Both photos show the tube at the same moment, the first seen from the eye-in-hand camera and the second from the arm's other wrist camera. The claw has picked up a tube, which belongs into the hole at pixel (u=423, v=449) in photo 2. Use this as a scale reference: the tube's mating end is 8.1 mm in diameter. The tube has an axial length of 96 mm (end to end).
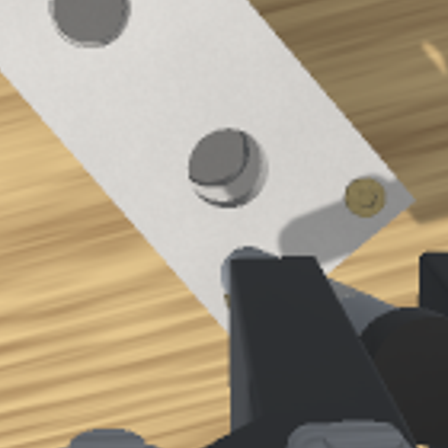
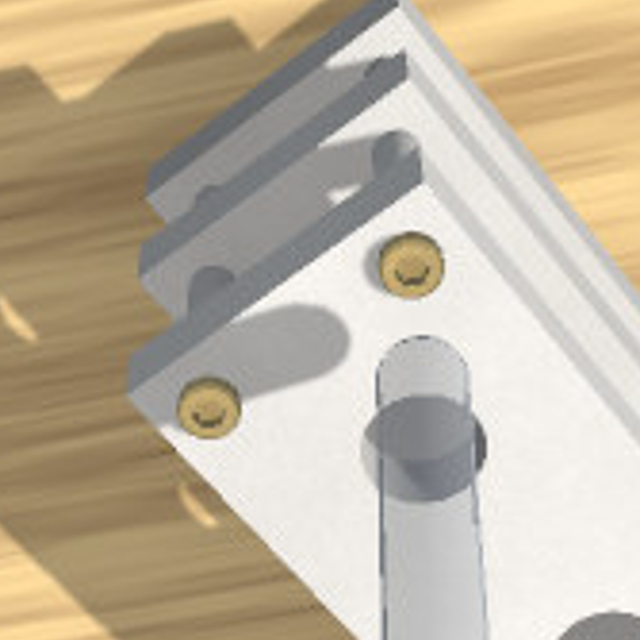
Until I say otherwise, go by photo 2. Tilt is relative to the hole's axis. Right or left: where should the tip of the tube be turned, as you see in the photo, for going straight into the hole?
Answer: left

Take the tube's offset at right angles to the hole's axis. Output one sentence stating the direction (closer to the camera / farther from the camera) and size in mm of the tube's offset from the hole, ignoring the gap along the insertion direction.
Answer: The tube is 14.2 mm closer to the camera.

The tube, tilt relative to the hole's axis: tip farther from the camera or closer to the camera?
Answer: Closer

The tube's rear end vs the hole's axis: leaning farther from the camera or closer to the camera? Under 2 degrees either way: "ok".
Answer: Farther
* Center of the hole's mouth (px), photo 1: (228, 168)
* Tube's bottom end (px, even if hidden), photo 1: (247, 274)
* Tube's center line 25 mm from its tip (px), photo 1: (276, 290)
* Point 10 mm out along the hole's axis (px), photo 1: (235, 176)
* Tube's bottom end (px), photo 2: (421, 370)
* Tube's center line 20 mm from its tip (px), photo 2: (429, 516)
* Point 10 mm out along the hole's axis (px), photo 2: (430, 507)
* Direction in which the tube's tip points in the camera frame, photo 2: [0.03, -0.65, 0.76]
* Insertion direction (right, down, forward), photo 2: [0.00, -0.56, 0.83]
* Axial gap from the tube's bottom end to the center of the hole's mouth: 10.0 mm
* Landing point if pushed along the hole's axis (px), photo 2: (415, 316)
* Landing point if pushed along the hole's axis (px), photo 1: (239, 261)

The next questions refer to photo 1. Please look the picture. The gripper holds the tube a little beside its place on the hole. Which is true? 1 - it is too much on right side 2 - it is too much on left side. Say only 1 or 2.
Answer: 1
